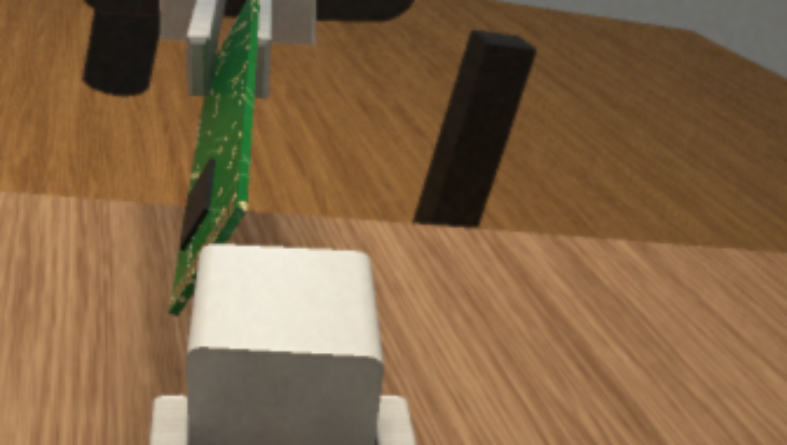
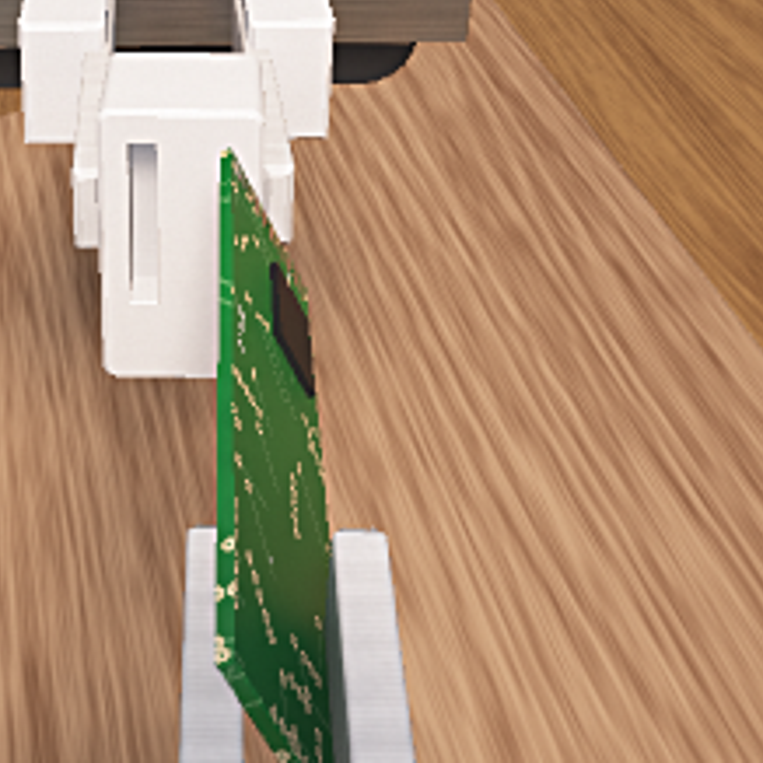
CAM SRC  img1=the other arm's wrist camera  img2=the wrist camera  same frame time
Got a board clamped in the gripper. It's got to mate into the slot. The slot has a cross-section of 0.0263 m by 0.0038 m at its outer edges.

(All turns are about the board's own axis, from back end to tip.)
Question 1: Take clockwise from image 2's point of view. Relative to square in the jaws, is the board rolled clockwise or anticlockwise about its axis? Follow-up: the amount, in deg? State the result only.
anticlockwise, 25.4 degrees
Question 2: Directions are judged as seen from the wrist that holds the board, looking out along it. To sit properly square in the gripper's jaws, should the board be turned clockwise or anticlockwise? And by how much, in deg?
clockwise, 25.4 degrees
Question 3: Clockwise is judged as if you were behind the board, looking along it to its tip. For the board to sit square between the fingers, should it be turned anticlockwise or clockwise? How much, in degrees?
clockwise, 25.4 degrees
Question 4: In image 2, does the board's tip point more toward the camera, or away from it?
away
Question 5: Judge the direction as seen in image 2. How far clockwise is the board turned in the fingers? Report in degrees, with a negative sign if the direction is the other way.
-25.4
